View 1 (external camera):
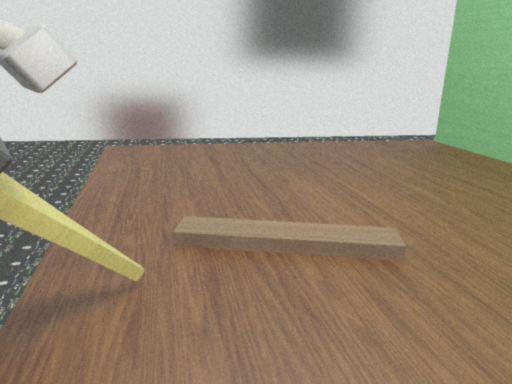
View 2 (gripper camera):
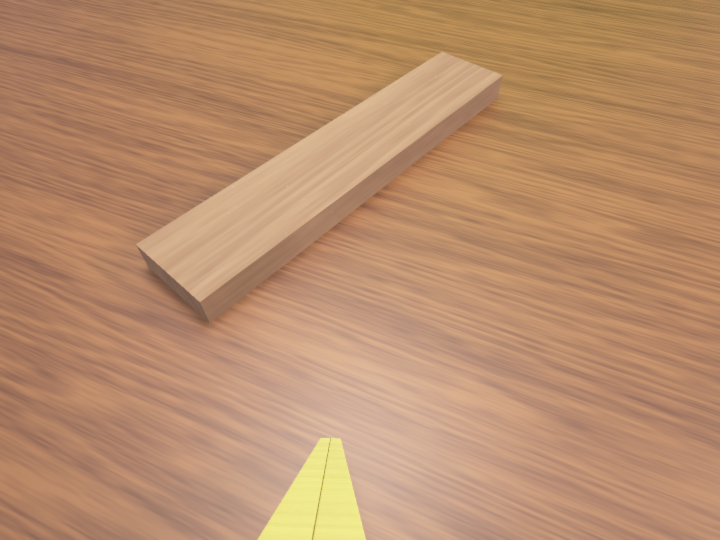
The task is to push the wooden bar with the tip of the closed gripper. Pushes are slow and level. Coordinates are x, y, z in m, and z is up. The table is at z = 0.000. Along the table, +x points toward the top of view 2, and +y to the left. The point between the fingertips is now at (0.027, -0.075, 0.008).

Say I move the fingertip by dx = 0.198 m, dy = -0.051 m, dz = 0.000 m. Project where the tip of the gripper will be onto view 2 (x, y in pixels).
(437, 84)

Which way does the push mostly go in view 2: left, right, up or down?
up

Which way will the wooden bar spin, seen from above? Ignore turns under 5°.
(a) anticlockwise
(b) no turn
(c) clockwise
a

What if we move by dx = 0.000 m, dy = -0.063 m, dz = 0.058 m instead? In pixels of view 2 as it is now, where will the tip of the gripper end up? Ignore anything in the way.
(647, 351)

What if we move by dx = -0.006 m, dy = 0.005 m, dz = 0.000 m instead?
(312, 472)

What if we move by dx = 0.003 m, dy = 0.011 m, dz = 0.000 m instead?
(293, 441)
